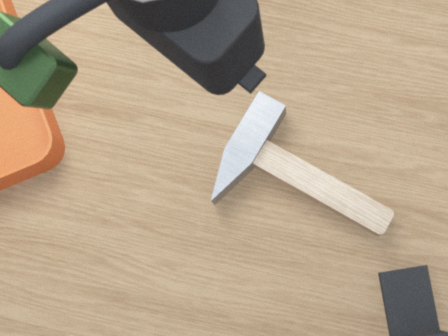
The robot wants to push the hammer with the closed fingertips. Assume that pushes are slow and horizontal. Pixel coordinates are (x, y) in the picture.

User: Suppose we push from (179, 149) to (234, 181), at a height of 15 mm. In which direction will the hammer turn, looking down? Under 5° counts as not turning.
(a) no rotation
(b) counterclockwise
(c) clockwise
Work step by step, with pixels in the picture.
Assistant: In the picture, it goes mostly right.
The center of mass is at (254, 145).
The push's line passes below the center of mass.
Pushing right, below the center of mass, turns it counterclockwise.
Answer: b
